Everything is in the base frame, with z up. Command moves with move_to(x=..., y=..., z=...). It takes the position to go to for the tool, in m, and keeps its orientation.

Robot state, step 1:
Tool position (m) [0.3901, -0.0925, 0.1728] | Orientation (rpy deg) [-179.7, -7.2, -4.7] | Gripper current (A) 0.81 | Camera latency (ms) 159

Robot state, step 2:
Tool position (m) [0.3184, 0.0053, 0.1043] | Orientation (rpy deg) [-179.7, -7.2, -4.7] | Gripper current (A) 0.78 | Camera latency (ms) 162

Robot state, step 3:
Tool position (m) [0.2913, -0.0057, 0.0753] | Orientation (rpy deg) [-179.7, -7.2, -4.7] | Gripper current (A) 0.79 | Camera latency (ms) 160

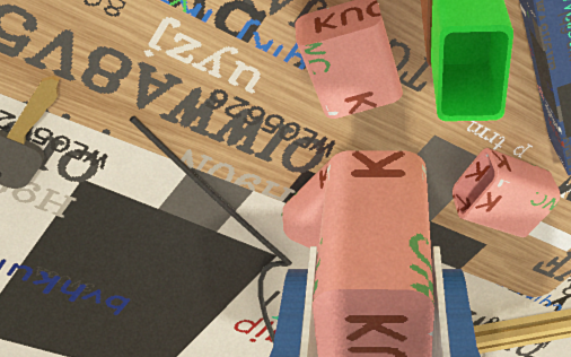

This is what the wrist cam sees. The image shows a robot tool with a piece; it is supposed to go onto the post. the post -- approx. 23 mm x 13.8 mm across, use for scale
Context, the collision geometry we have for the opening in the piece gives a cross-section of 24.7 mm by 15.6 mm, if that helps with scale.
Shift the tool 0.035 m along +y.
move_to(x=0.2913, y=0.0293, z=0.0753)
